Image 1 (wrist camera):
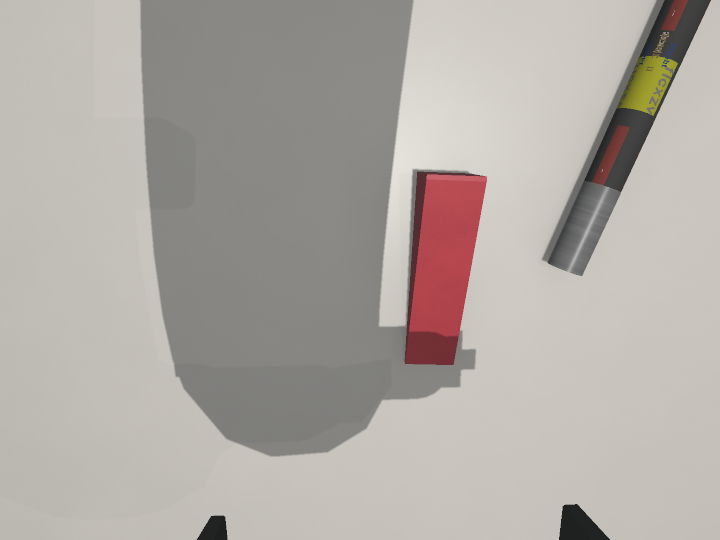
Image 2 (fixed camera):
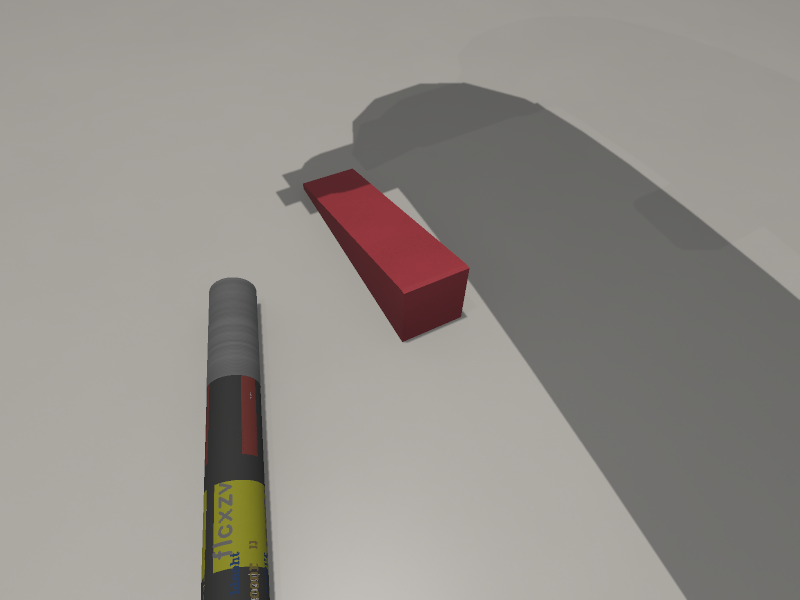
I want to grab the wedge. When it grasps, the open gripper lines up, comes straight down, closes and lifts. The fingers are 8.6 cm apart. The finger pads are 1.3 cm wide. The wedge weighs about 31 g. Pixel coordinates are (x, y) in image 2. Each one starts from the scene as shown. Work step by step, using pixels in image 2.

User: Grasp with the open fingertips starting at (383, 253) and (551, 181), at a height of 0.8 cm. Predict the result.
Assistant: Way in: a finger hits the wedge at (385, 243).
Answer: A finger hits the wedge on the way in.

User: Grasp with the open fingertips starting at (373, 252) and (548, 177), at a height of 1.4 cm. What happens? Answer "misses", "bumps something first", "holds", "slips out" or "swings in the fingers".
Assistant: Way in: a finger hits the wedge at (376, 251).
Answer: bumps something first

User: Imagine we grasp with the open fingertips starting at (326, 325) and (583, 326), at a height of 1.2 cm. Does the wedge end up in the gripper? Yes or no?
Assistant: Way in: clear.
The fingers overlap it by 1.5 cm from their tips.
They meet a corner or a slope.
That's too steep for friction to hold.
Answer: No

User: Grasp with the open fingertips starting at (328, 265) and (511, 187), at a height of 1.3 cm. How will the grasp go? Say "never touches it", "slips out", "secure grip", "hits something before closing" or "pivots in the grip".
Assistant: Way in: clear.
The fingers overlap it by 0.7 cm from their tips.
Width at the pads: 2.3 cm
Once gripped, the pads press on it head-on.
Weight: about 31 g
Center of mass: (388, 250), 0.1 cm horizontally from the middle of where it's gripped
The pads can hold that.
Answer: secure grip

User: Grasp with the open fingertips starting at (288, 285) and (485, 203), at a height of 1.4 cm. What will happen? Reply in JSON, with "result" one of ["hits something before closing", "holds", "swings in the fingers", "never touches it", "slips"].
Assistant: Way in: clear.
The fingers overlap it by 0.6 cm from their tips.
Width at the pads: 2.4 cm
Once gripped, the pads press on it head-on.
Weight: about 31 g
Center of mass: (388, 250), 0.2 cm horizontally from the middle of where it's gripped
The pads can hold that.
Answer: {"result": "holds"}

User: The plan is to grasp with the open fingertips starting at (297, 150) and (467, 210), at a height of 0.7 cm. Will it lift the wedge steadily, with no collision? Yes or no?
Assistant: Way in: clear.
The fingers overlap it by 0.1 cm from their tips.
They meet a corner or a slope.
That's too steep for friction to hold.
Answer: No
